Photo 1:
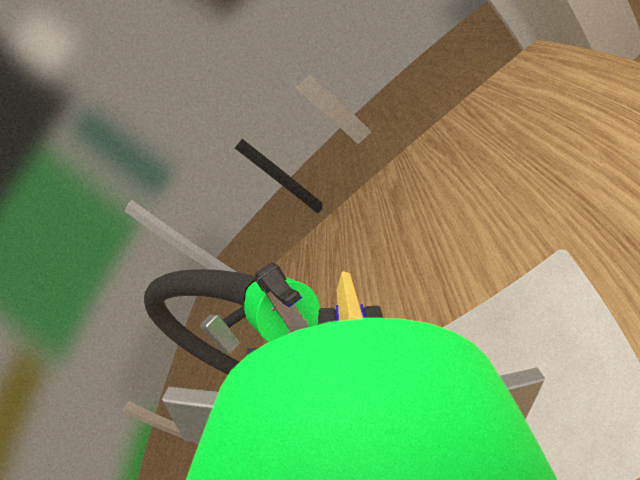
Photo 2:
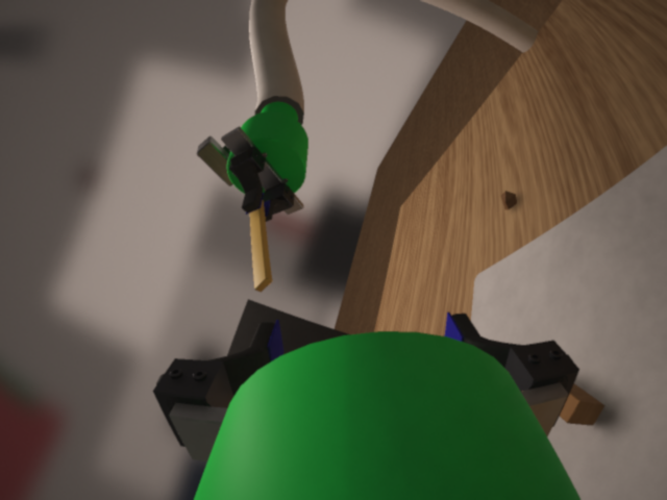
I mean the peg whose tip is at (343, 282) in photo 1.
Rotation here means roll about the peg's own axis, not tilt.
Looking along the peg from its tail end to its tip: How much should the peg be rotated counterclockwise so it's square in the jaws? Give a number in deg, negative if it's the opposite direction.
18
